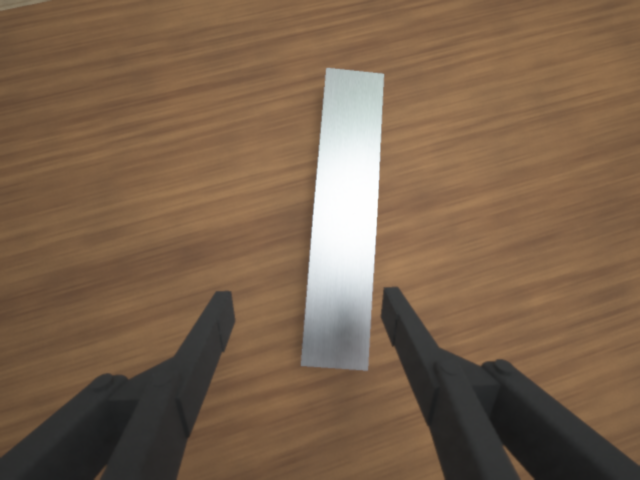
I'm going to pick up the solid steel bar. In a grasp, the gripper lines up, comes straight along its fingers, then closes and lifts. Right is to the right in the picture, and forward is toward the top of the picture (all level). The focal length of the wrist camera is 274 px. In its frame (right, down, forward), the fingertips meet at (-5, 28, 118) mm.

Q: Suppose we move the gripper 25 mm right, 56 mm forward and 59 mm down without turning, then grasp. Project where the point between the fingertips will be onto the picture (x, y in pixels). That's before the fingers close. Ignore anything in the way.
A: (346, 211)

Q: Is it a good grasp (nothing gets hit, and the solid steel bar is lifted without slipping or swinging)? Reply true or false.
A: true

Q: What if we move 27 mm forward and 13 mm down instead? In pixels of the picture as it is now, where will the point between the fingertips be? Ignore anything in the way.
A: (308, 245)

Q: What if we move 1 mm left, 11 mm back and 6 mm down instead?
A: (305, 326)
